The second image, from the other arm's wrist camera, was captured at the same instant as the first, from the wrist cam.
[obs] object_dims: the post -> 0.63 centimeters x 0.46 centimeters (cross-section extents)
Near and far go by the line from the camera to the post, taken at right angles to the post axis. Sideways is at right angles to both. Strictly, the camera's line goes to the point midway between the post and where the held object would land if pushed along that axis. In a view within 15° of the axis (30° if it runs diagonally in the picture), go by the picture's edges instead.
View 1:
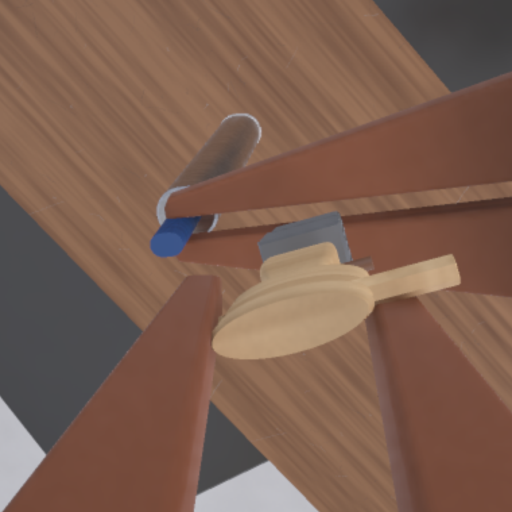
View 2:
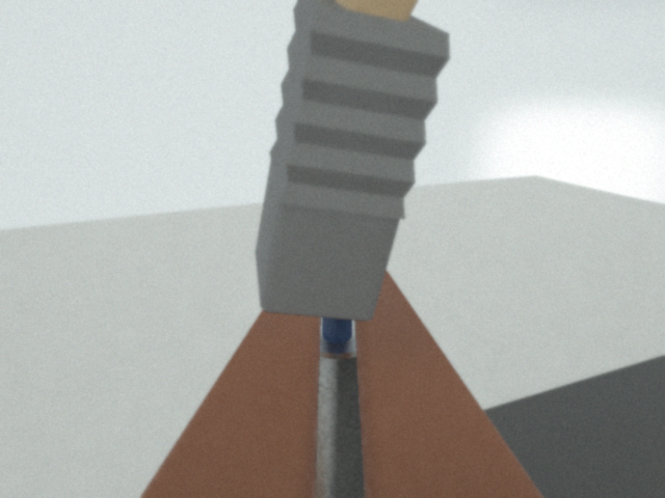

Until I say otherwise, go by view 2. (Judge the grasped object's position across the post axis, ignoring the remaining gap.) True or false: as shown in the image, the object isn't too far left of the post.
False

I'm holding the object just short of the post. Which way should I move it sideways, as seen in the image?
Right.

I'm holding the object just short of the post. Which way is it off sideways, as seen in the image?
Left.

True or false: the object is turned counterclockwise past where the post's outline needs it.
True

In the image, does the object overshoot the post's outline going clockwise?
No.

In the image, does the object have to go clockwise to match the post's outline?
Yes.

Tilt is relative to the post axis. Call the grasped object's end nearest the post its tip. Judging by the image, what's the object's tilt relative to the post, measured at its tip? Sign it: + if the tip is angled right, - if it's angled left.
-12°

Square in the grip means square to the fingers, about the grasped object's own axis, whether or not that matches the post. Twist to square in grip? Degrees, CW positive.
+16°

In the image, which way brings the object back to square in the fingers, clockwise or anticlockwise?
clockwise

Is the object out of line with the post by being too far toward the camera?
Yes

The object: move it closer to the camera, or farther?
Farther

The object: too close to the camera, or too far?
Too close
